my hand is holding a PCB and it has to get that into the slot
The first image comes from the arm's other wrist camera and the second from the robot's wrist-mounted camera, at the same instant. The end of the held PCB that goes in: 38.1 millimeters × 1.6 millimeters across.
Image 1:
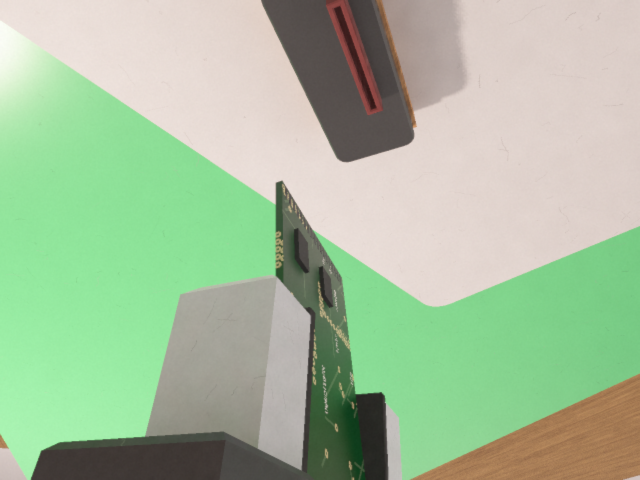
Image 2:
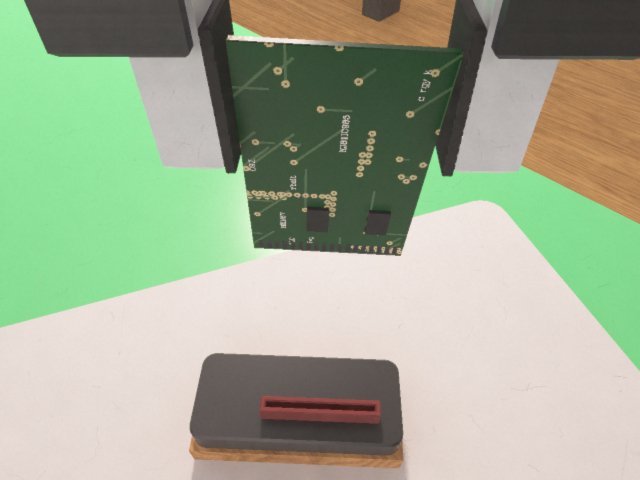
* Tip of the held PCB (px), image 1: (312, 235)
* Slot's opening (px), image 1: (357, 63)
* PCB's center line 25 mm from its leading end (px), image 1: (318, 323)
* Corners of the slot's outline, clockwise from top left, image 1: (333, 9), (340, 6), (376, 108), (371, 110)
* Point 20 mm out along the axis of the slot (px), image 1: (360, 99)
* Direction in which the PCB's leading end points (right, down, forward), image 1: [-0.06, -0.74, 0.67]
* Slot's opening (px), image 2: (320, 405)
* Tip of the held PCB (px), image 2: (327, 250)
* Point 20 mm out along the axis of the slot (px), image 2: (320, 382)
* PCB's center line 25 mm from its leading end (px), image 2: (333, 184)
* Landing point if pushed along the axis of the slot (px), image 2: (323, 366)
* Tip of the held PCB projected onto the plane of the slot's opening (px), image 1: (314, 76)
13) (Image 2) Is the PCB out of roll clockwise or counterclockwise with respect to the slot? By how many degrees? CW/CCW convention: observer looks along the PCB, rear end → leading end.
0°
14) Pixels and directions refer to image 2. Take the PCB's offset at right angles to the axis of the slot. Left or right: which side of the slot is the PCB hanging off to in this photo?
right
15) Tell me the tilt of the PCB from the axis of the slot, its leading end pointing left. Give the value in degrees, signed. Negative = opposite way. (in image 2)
2
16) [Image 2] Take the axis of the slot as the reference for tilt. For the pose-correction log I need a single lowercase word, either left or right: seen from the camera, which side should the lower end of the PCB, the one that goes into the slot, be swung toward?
right
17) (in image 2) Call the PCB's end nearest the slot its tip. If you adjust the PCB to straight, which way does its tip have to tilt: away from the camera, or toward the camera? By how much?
Toward the camera, 4 degrees
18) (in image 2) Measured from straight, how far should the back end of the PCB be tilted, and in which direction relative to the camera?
4°, away from the camera
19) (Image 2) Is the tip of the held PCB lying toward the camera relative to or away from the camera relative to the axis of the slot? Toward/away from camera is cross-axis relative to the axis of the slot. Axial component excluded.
Away
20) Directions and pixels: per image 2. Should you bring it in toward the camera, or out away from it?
In toward the camera
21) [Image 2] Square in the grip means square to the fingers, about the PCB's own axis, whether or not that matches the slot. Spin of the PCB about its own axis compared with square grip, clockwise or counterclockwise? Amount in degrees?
0°
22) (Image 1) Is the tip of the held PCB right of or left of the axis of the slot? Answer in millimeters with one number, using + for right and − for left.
-14
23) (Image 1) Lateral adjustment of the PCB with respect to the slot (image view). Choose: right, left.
Right
